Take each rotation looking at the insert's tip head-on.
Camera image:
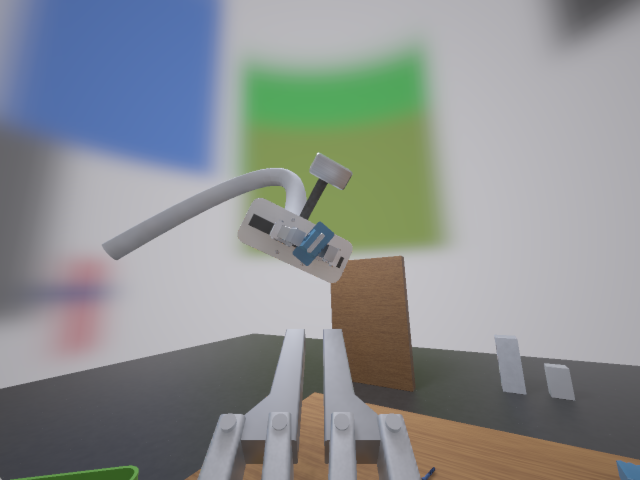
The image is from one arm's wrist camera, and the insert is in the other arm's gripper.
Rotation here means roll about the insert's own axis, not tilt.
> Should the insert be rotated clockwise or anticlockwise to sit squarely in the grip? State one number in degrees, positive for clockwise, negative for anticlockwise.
-15

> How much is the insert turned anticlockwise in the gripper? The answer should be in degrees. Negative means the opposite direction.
-15
